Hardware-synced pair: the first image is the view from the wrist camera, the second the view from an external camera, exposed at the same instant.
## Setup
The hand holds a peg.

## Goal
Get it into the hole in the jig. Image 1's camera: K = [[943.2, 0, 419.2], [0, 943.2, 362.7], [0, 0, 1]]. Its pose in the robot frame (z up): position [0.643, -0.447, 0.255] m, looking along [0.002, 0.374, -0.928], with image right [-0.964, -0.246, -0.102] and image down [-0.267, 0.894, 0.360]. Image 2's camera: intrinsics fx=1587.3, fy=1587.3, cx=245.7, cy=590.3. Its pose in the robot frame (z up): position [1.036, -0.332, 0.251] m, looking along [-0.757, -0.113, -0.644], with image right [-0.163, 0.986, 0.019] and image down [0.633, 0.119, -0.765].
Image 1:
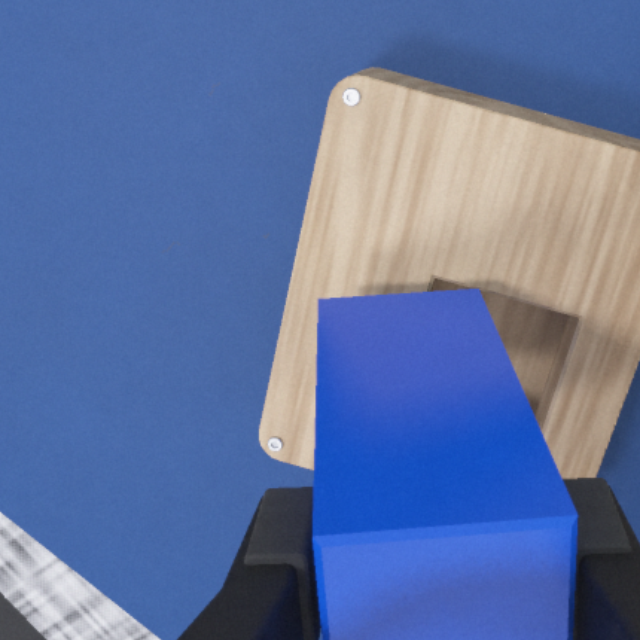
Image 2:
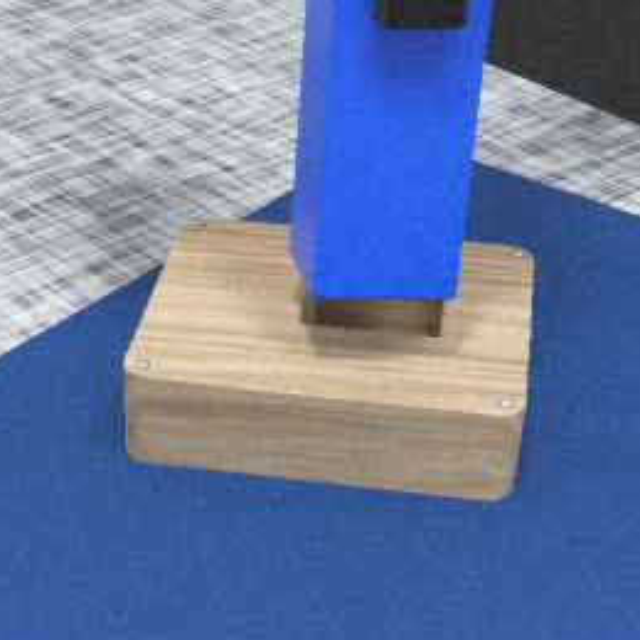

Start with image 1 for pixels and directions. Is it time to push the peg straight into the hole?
No. Tilt the peg's tail end 11° left, pivoting on its leading end. Roll it 16° clockwise, as seen from its tail end. Move the peg 21.4 mm right and 2.4 mm away from the camera. Then slide it straight in.
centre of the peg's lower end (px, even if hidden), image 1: (401, 364)
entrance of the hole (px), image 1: (486, 366)
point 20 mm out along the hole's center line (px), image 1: (483, 395)
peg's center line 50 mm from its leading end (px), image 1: (419, 466)
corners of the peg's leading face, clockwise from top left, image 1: (323, 301), (473, 291), (474, 423), (334, 434)
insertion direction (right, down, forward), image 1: [0.10, -0.36, 0.93]
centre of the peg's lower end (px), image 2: (369, 277)
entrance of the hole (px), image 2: (376, 294)
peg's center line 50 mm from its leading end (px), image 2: (386, 89)
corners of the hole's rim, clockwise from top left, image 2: (318, 256), (448, 268), (438, 335), (300, 321)
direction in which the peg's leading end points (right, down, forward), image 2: [-0.05, 0.87, 0.48]
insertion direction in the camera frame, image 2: [-0.02, 0.76, 0.64]
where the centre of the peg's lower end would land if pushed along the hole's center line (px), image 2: (365, 331)
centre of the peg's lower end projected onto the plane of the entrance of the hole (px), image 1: (409, 341)
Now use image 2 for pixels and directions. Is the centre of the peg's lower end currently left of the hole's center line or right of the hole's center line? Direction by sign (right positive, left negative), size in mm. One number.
-2.3
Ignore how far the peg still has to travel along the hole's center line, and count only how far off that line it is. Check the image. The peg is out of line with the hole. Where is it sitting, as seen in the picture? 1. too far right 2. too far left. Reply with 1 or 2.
2
